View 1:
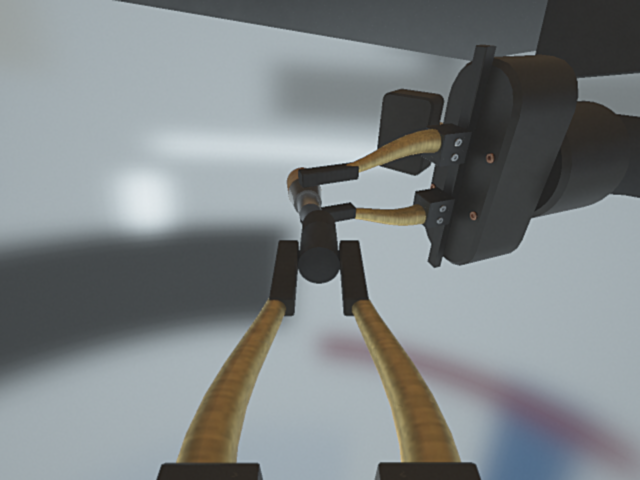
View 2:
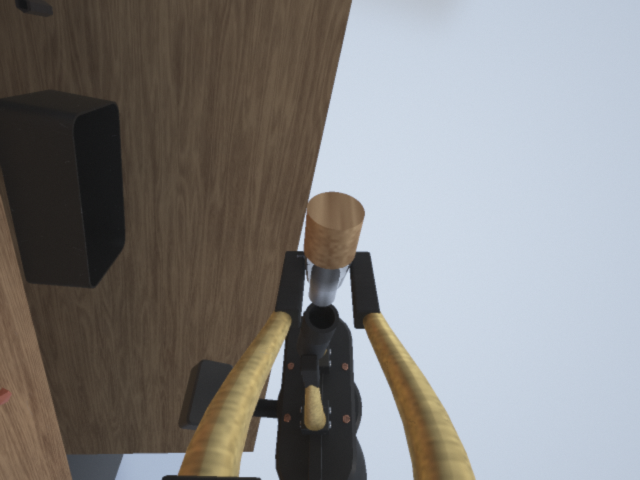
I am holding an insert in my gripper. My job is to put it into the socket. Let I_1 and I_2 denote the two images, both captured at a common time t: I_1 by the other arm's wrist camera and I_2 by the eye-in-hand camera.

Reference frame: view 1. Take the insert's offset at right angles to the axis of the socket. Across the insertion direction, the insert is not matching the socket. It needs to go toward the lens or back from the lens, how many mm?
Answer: Back from the lens, 1.6 mm.
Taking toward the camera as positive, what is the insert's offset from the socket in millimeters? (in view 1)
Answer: 1.6 mm
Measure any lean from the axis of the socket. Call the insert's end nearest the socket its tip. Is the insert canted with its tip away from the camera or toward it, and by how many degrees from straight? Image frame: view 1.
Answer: Tip away from the camera, 3°
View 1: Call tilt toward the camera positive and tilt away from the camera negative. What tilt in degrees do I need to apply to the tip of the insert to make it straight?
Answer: +3°
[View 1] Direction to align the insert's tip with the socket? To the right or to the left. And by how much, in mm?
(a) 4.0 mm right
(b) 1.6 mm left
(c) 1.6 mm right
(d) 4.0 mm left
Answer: a
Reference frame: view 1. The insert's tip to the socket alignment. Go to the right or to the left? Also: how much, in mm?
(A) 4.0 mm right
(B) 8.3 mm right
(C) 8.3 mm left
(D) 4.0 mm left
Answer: A
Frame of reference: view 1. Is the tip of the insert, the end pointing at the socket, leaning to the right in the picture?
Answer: Yes
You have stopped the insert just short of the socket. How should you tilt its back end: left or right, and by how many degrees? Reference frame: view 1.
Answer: Right, 8°
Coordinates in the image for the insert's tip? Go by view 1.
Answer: (310, 213)
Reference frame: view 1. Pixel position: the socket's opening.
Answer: (319, 225)
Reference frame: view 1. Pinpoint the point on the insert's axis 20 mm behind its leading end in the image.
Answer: (306, 197)
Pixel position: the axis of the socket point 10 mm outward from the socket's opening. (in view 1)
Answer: (319, 217)
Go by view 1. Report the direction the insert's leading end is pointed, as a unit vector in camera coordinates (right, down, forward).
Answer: [0.13, 0.47, -0.87]
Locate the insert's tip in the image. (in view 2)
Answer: (321, 295)
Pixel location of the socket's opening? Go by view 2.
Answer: (322, 316)
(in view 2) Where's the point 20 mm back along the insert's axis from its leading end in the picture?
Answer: (327, 262)
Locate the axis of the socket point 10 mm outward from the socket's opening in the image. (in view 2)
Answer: (325, 305)
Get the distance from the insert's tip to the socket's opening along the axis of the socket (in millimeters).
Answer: 10.3 mm
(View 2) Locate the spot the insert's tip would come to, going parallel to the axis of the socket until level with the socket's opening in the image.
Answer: (318, 307)
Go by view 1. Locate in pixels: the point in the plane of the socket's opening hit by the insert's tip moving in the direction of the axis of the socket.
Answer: (310, 221)
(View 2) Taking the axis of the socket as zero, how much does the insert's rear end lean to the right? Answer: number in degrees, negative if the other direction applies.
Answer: -5
